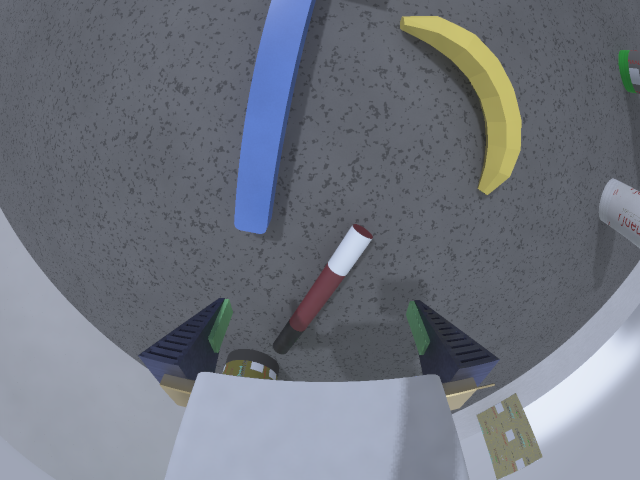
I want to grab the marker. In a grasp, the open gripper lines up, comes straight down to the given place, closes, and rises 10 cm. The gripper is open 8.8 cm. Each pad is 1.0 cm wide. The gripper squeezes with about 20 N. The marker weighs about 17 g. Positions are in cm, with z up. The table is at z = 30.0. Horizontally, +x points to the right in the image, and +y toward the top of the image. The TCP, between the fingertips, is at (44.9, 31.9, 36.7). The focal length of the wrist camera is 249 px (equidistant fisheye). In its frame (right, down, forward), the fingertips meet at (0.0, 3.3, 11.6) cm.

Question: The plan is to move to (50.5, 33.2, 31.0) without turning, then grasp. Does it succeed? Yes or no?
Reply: No
